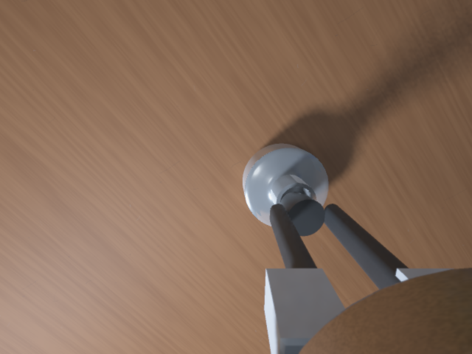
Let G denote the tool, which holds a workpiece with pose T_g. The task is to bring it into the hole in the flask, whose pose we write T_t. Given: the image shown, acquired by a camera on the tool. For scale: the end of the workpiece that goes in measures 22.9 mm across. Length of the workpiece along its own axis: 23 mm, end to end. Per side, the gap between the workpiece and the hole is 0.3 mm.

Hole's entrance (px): (296, 202)
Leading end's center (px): (292, 204)
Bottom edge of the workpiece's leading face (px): (292, 216)
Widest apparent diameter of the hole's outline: 33 px
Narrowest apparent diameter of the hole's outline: 30 px
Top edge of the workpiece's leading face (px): (293, 191)
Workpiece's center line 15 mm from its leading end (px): (301, 213)
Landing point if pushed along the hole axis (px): (291, 202)
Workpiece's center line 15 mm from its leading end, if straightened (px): (299, 213)
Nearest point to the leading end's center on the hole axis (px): (298, 204)
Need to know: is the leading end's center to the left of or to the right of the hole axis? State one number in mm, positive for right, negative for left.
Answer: -3.6
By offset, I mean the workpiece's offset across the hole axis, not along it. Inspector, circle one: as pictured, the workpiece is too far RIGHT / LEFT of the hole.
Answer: Left
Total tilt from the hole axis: 5°
